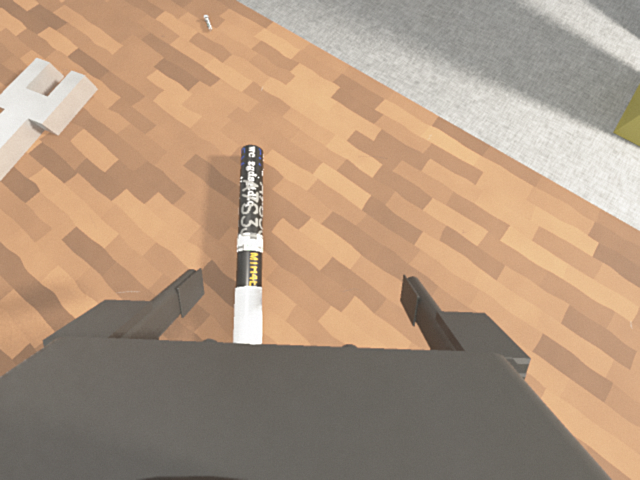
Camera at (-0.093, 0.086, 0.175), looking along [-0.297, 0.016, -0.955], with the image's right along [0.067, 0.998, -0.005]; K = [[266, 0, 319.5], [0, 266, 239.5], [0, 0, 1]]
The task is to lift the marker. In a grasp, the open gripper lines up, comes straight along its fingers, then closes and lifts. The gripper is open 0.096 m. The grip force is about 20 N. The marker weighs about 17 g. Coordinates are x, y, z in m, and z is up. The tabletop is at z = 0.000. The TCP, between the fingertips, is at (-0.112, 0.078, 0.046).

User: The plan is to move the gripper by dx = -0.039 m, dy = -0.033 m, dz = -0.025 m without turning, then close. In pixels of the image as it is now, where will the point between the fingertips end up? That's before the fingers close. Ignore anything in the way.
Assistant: (248, 229)

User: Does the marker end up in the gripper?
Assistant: No

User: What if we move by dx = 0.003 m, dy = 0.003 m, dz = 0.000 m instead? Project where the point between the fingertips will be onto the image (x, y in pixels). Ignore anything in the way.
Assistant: (307, 289)

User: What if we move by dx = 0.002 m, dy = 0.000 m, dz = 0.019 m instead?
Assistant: (298, 282)

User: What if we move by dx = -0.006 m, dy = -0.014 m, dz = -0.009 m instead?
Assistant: (276, 276)

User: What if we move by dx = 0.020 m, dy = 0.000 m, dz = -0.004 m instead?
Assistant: (304, 327)

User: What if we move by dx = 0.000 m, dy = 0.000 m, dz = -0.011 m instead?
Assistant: (303, 287)

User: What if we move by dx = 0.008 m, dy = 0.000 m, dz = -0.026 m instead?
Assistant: (305, 304)
